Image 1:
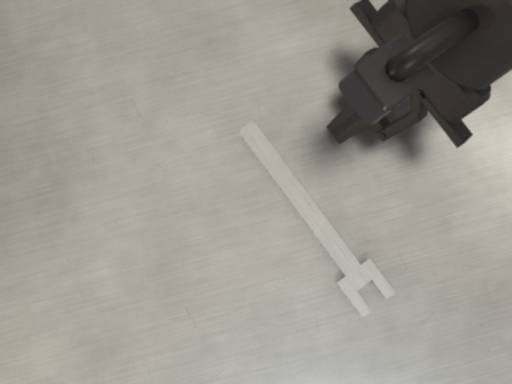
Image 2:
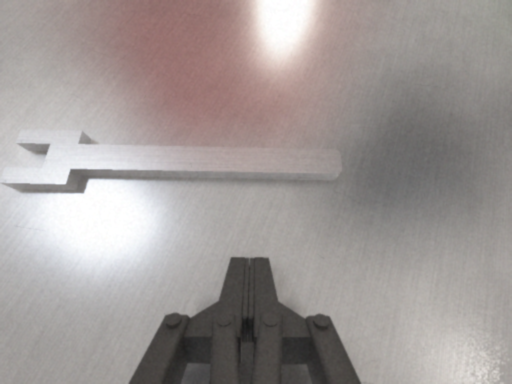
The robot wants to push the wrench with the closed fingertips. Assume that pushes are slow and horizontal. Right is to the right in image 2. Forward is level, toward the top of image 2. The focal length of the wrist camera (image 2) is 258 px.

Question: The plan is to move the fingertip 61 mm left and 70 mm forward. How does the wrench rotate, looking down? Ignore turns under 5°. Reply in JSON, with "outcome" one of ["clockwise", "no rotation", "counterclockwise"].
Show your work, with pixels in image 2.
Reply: The push goes from [249, 268] to [136, 131].
In image 2, it goes mostly up.
The center of mass is at [163, 161].
The push's line passes through the center of mass.
Pushing up, through the center of mass, slides it with almost no turn.
Answer: {"outcome": "no rotation"}

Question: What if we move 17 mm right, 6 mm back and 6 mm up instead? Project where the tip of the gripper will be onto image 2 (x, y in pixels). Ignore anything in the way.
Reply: [291, 282]

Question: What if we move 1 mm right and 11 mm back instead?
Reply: [252, 295]

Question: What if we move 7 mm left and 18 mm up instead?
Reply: [231, 263]

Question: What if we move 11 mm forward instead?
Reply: [250, 241]
